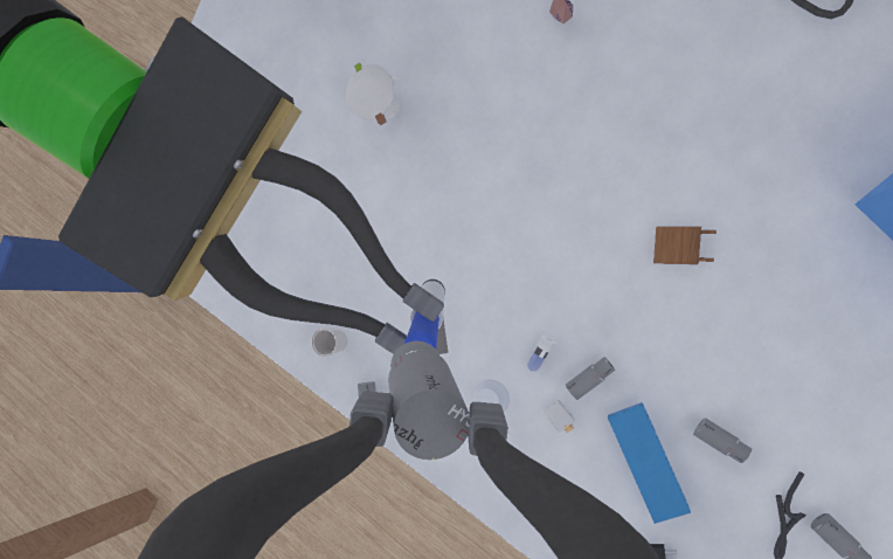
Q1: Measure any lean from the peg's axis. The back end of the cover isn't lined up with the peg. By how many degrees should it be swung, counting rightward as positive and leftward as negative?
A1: -9°
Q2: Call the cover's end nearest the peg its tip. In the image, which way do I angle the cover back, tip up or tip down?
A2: Tip down
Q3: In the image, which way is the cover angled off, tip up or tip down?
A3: Tip up
